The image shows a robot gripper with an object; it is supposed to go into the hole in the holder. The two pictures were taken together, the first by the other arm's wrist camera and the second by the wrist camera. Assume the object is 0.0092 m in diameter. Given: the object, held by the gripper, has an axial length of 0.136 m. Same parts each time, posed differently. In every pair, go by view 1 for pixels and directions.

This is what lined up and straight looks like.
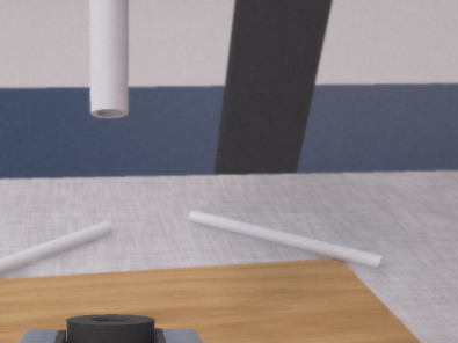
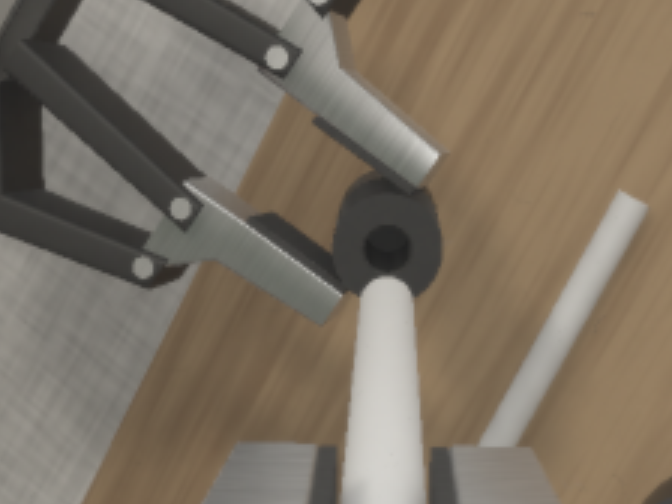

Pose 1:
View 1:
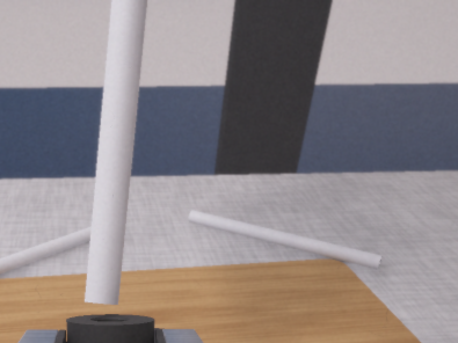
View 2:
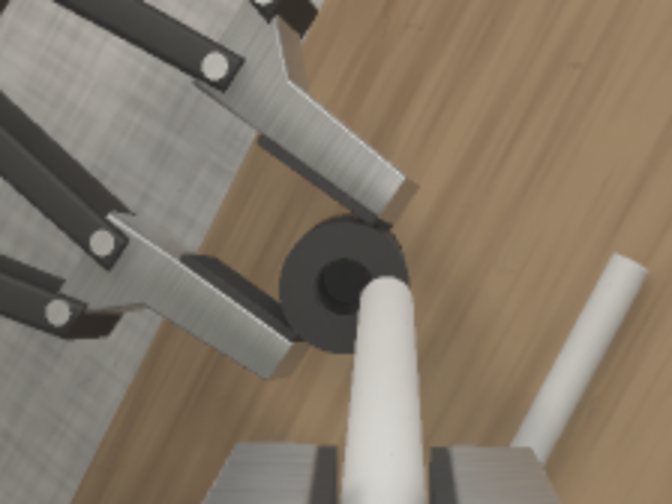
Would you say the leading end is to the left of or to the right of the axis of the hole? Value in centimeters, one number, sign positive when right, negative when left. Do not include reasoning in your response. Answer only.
-0.2

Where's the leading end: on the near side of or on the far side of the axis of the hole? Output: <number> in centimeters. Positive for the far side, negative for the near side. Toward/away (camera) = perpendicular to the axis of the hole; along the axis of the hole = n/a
0.7

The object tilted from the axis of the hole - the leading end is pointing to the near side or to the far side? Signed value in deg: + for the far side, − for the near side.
-4

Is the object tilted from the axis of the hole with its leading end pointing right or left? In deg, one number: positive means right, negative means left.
-6

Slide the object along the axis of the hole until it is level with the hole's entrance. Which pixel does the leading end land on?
x=101, y=316
